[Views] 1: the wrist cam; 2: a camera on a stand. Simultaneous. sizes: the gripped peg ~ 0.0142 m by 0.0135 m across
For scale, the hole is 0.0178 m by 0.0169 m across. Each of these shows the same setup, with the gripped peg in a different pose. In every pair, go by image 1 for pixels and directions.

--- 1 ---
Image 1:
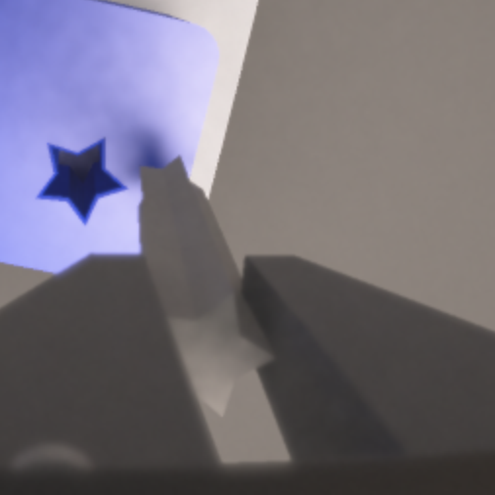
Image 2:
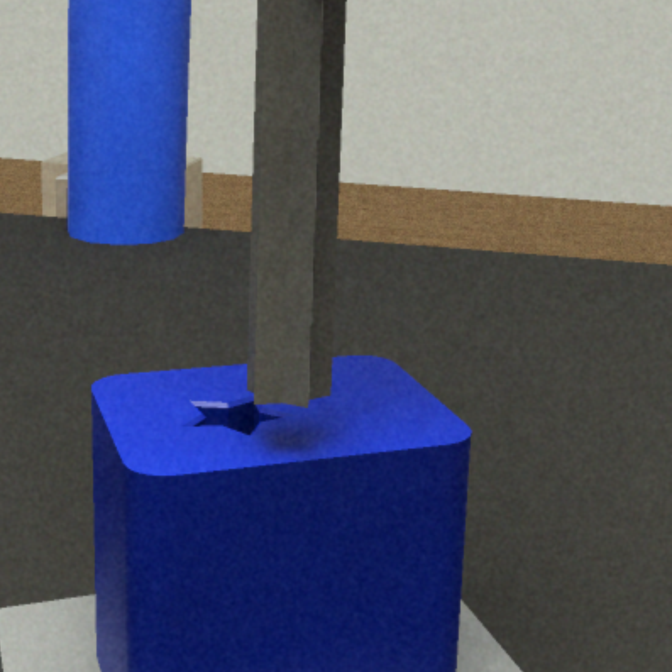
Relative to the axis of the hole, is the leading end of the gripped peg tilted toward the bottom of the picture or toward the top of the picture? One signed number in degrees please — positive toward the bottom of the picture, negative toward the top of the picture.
3

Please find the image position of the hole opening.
[80, 179]

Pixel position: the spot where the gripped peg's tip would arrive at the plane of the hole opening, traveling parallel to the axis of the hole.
[162, 177]

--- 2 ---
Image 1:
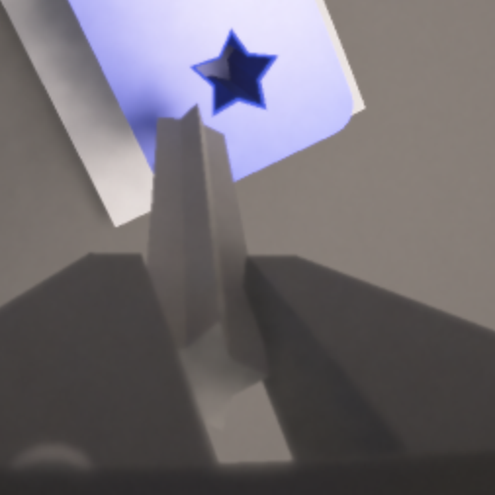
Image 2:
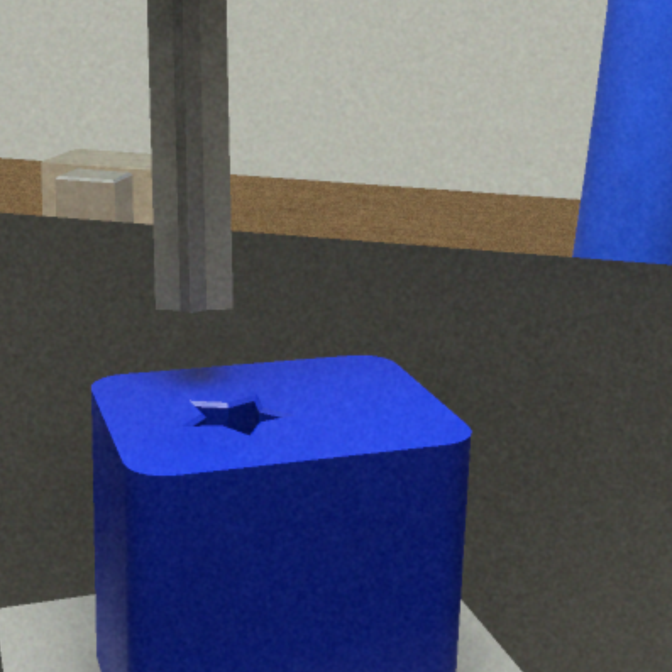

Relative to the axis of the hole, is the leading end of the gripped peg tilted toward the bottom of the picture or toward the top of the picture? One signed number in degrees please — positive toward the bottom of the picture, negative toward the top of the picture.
-3

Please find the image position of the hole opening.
[236, 75]

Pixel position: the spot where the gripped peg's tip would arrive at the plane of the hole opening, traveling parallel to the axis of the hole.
[177, 120]

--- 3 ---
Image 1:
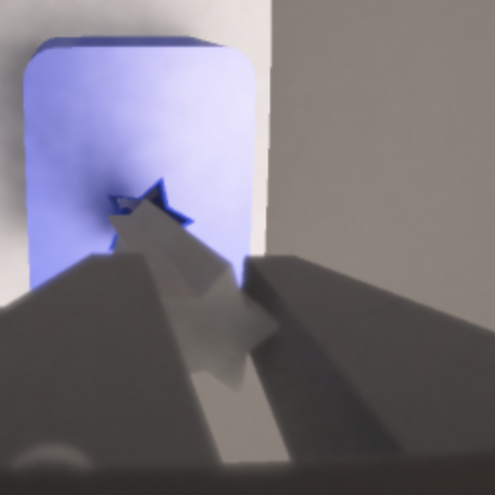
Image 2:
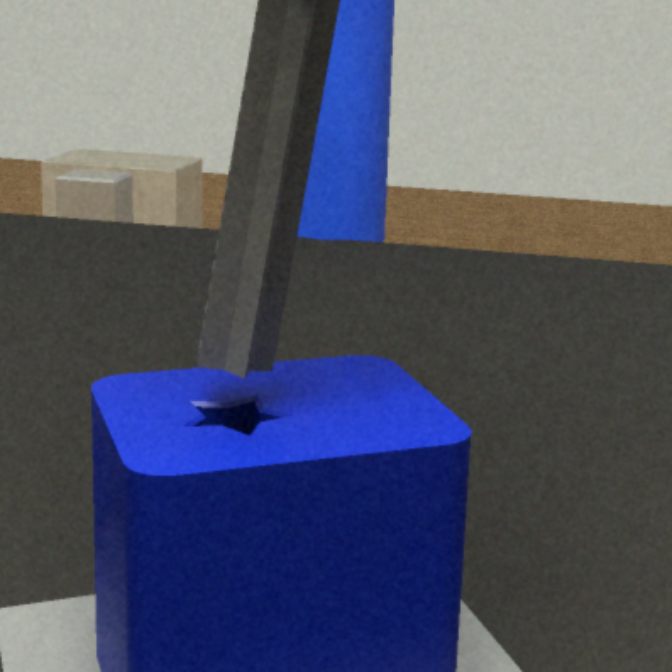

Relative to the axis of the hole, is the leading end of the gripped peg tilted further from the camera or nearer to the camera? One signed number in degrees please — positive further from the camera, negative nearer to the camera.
9

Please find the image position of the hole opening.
[147, 222]

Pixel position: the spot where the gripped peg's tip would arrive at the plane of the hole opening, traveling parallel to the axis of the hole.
[134, 222]

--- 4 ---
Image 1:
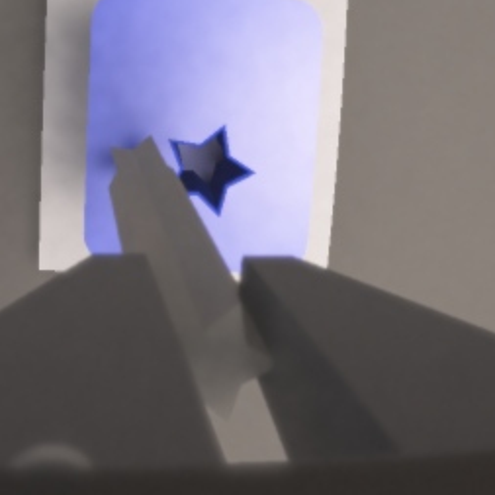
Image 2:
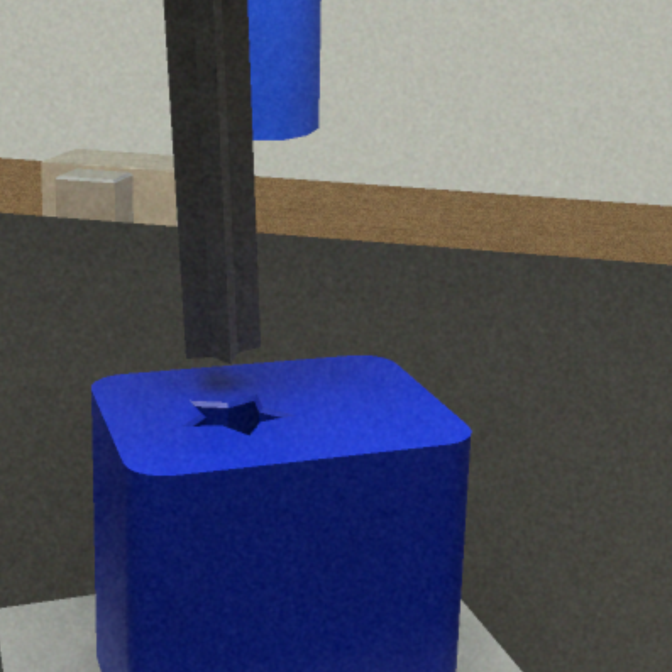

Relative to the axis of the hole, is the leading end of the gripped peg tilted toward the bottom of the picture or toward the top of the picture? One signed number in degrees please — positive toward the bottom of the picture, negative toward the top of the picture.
-5

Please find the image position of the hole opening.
[207, 170]

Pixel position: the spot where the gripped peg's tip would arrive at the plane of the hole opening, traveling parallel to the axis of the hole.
[139, 162]
